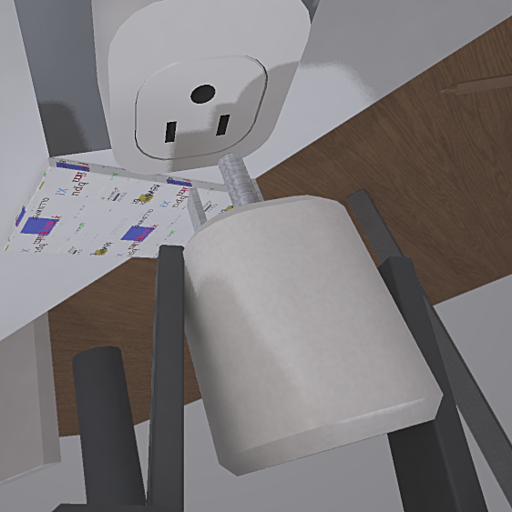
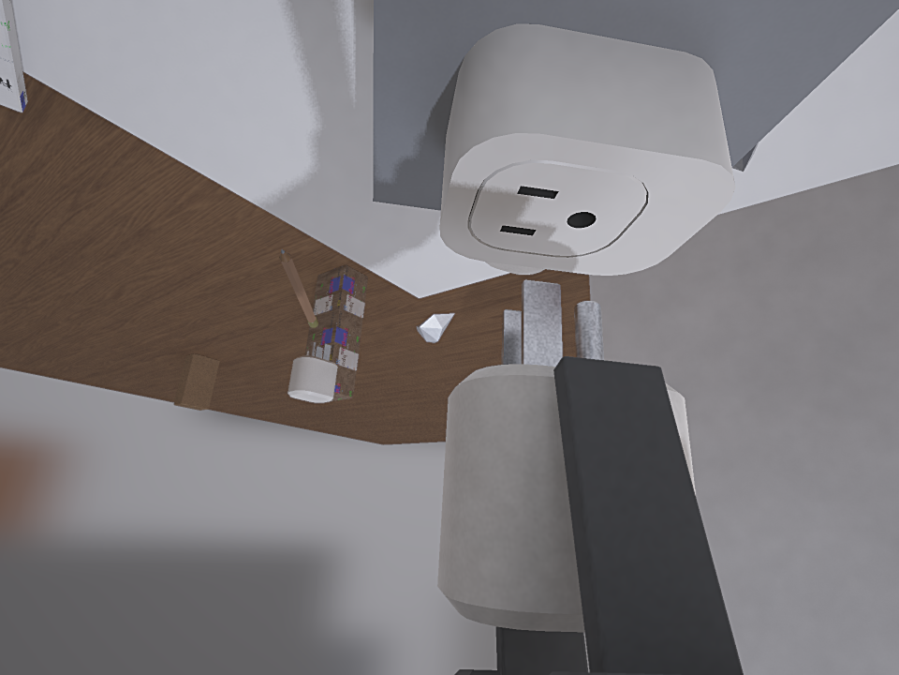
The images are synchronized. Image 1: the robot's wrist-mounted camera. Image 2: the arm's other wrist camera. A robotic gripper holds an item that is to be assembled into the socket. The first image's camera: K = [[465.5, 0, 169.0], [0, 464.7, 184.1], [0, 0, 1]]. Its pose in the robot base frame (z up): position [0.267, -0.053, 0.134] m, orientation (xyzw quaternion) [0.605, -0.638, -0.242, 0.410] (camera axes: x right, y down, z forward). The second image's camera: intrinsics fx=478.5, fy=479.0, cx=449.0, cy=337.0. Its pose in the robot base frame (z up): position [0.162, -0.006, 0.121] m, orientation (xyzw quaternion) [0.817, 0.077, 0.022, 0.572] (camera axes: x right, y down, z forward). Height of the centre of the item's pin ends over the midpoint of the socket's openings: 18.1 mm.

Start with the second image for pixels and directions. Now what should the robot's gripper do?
It's lined up and straight, so slide it straight in.
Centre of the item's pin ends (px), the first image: [223, 176]
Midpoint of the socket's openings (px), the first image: [199, 113]
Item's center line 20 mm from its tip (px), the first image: [256, 265]
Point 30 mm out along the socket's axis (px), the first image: [241, 227]
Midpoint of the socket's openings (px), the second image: [552, 216]
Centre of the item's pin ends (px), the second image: [556, 301]
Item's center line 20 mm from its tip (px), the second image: [559, 410]
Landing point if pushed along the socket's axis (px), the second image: [554, 216]
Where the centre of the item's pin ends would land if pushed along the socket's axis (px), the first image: [200, 112]
